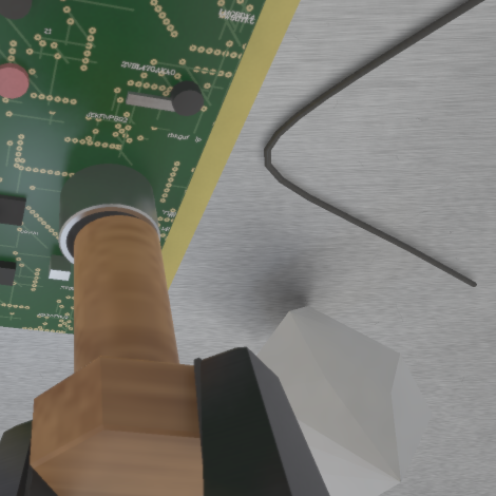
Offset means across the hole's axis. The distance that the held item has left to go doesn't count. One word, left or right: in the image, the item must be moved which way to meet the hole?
left
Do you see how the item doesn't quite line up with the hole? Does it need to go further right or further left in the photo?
It needs to go further left.
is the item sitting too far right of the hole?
yes
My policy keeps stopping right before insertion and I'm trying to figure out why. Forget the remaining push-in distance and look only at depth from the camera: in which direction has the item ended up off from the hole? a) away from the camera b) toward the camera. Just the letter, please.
a
